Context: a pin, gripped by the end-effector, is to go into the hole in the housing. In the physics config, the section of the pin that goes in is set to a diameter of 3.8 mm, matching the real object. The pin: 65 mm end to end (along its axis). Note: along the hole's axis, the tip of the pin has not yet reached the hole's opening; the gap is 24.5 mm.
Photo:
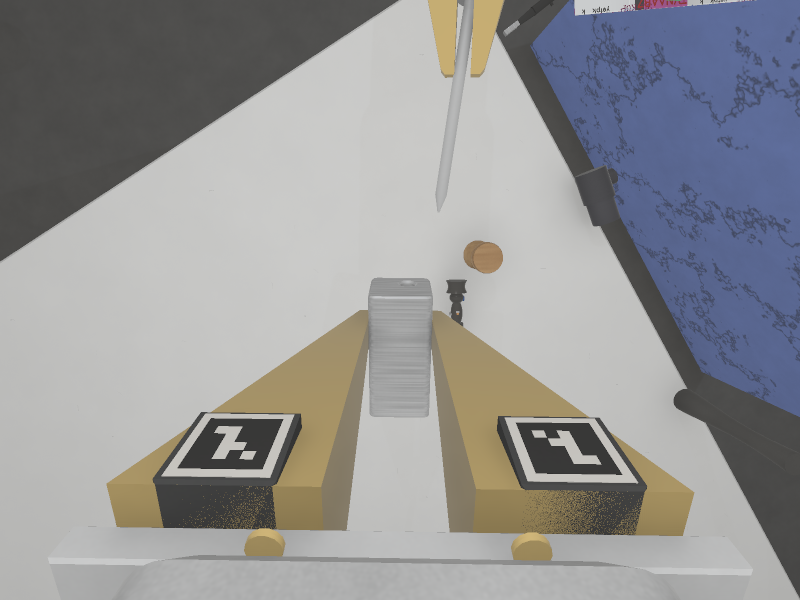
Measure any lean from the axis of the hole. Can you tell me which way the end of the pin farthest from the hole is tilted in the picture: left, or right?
Right
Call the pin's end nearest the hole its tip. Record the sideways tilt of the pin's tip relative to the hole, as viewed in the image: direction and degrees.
Left, 7°
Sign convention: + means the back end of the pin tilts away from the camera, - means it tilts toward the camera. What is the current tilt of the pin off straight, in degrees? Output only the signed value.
+8
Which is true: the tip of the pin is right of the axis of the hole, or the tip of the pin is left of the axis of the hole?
Right
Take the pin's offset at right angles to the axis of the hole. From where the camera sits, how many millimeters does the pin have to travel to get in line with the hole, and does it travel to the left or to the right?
10 mm, to the left
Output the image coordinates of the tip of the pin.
[438, 212]
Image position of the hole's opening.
[407, 283]
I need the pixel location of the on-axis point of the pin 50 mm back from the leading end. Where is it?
[462, 52]
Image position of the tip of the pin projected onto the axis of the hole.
[408, 212]
